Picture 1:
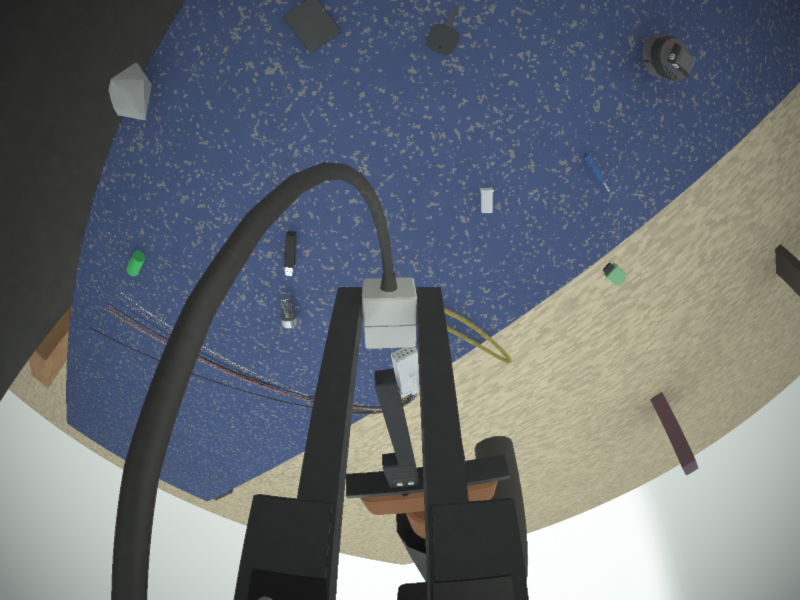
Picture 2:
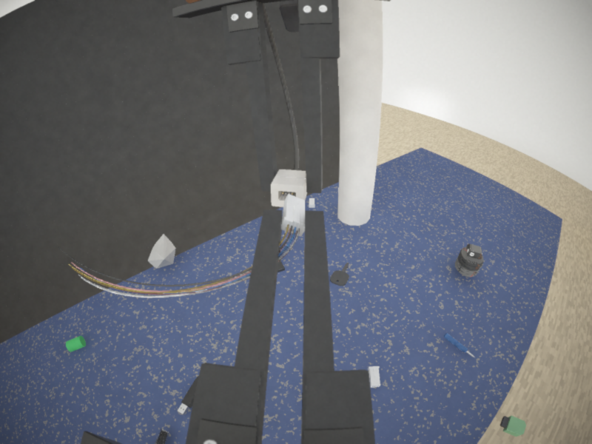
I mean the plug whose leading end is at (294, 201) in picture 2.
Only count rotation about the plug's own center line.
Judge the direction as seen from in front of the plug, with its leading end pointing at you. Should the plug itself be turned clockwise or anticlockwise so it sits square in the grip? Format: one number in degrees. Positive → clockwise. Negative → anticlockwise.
+24
